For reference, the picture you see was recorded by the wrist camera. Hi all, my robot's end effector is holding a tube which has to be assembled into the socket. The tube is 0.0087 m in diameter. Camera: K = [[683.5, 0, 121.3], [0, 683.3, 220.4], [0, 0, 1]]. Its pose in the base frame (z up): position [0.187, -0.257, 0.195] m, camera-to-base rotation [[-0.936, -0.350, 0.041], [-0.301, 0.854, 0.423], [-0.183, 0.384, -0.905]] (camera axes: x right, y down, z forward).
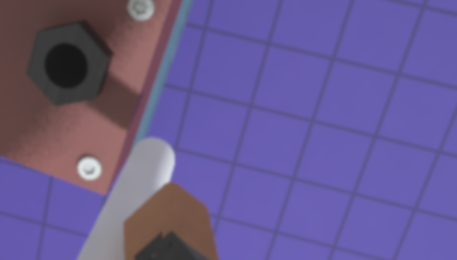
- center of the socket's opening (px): (66, 66)
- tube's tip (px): (152, 158)
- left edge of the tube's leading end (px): (131, 157)
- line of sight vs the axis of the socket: 18°
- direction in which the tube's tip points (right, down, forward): [0.16, -0.38, 0.91]
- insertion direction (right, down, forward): [0.18, -0.38, 0.91]
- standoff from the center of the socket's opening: 11.4 mm
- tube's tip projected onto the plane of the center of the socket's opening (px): (160, 142)
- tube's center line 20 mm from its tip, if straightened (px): (136, 194)
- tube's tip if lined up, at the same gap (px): (51, 76)
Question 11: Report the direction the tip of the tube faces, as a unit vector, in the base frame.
[0.02, 0.01, -1.00]
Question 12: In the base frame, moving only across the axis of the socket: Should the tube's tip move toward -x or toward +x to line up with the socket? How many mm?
24.0 mm +x
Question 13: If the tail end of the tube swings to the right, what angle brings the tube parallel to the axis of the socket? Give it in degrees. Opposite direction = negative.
-1
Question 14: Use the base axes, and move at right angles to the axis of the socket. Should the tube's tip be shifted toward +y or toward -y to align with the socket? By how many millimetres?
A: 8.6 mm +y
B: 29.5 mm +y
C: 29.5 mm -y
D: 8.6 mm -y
D
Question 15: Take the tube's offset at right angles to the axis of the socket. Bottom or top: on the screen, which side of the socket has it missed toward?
bottom
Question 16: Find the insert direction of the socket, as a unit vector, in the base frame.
[0.00, 0.00, -1.00]
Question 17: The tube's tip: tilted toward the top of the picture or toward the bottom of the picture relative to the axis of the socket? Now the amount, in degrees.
0°
